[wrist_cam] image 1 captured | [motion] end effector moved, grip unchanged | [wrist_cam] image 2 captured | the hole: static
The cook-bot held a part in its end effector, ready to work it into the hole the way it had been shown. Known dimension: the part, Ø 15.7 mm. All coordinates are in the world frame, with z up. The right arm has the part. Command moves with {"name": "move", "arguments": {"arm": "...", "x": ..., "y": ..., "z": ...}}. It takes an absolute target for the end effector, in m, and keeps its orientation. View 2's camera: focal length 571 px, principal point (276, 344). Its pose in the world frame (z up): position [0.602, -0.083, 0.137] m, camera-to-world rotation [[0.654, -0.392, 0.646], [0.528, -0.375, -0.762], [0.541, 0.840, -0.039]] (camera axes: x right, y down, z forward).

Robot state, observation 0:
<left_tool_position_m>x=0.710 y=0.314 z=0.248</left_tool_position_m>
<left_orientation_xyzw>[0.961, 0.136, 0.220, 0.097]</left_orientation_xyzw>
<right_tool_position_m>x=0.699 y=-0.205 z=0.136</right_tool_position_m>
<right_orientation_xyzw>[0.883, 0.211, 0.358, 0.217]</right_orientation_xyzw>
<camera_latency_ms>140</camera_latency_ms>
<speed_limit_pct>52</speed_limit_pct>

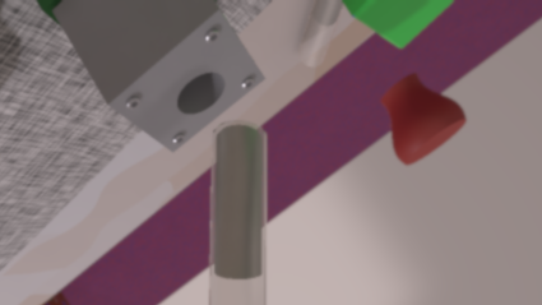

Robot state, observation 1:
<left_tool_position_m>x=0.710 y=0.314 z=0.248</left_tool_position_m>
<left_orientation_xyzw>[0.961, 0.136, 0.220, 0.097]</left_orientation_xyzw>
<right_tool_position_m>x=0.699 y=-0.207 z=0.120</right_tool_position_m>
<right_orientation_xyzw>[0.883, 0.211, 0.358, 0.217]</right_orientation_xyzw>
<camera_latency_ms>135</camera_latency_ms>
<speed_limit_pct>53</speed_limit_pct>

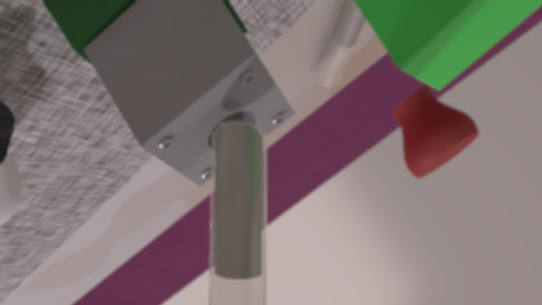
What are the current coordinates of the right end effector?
x=0.699 y=-0.207 z=0.120
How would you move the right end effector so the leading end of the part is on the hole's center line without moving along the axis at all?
{"name": "move", "arguments": {"arm": "right", "x": 0.706, "y": -0.216, "z": 0.122}}
